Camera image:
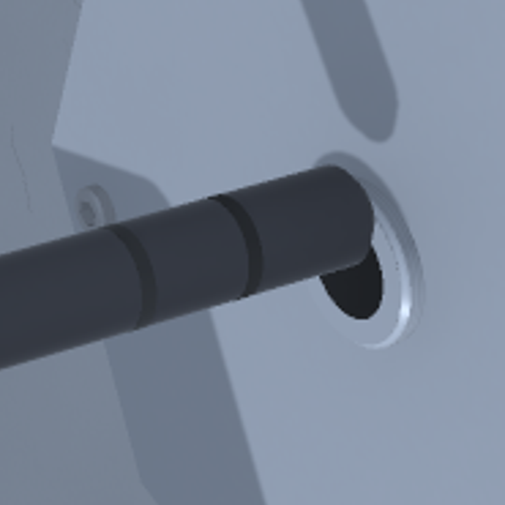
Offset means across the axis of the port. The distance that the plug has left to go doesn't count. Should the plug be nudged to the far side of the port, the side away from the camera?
Yes
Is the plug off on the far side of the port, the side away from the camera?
No
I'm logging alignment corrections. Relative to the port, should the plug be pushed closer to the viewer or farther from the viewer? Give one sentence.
It should be pushed farther from the viewer.
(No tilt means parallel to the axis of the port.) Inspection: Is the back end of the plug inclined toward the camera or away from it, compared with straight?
The back end is inclined 2° toward the camera.
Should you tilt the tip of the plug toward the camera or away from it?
toward
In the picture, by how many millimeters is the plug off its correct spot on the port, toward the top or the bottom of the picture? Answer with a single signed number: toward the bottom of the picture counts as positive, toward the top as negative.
-3.1 mm
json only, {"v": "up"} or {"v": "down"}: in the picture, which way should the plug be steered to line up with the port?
{"v": "down"}
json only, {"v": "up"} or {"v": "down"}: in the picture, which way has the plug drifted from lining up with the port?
{"v": "up"}
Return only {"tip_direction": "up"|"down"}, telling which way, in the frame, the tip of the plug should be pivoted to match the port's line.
{"tip_direction": "up"}
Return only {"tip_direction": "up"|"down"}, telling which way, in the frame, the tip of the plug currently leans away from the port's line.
{"tip_direction": "down"}
